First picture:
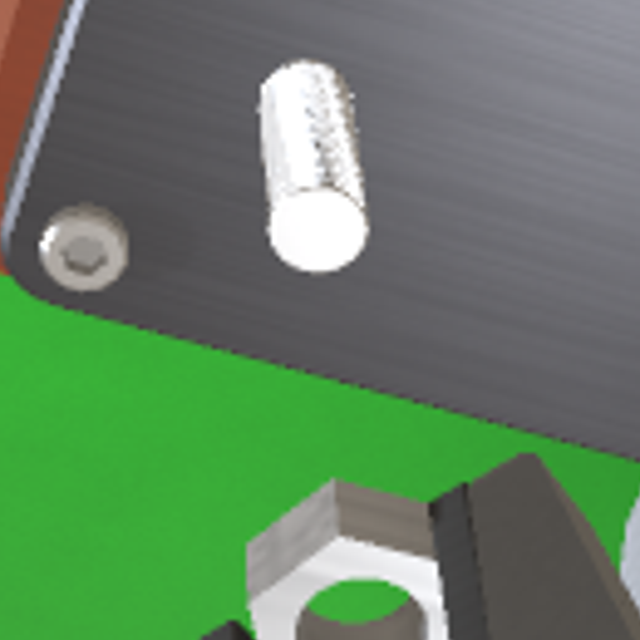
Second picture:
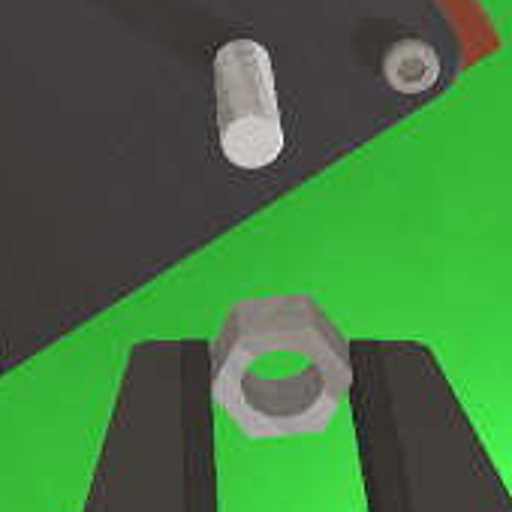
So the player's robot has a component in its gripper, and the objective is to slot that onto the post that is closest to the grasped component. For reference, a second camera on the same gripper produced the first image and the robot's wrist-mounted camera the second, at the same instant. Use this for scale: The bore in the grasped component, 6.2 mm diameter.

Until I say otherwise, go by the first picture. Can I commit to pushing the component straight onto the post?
Yes. It's lined up and straight, so slide it straight on.
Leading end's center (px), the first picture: [355, 569]
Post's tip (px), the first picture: [319, 230]
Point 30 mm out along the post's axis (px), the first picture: [350, 516]
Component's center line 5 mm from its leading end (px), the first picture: [361, 631]
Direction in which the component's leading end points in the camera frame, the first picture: [-0.01, -0.51, 0.86]
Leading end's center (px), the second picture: [277, 346]
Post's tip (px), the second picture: [251, 142]
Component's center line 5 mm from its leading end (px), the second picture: [281, 383]
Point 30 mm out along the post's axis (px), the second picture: [273, 313]
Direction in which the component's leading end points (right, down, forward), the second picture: [-0.03, -0.49, 0.87]
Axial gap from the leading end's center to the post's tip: 34.6 mm
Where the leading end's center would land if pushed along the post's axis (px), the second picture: [251, 143]
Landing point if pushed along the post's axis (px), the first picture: [318, 230]
